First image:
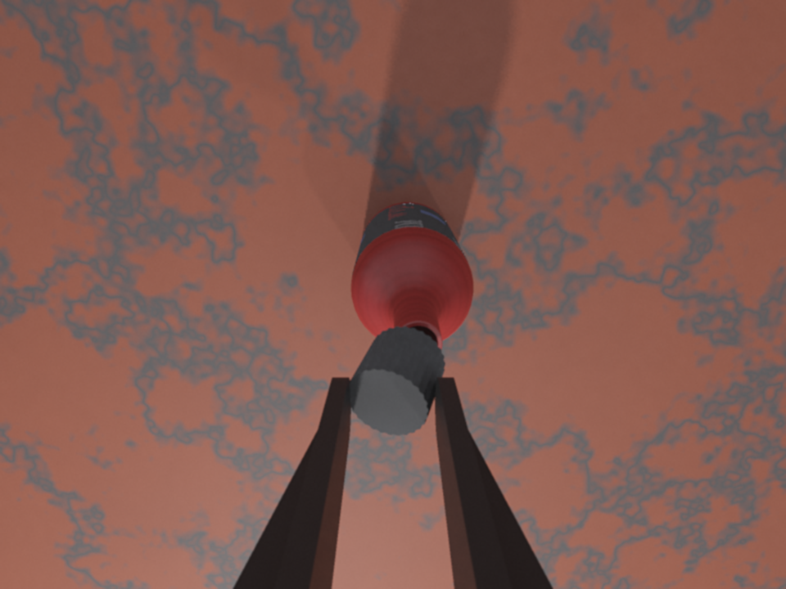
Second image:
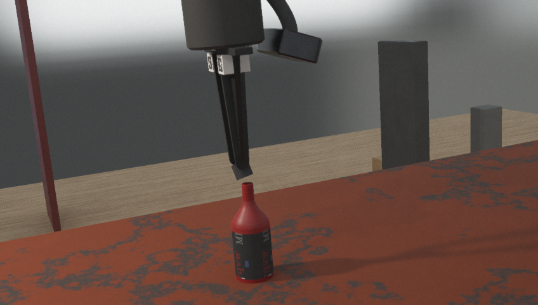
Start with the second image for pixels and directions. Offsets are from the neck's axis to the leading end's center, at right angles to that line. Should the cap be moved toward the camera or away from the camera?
toward the camera
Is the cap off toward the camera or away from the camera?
away from the camera
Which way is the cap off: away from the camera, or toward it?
away
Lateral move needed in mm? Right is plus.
1.6 mm
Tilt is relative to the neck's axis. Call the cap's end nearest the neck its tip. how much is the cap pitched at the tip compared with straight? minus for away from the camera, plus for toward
+14°
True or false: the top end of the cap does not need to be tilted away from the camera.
True
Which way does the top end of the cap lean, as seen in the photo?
Left
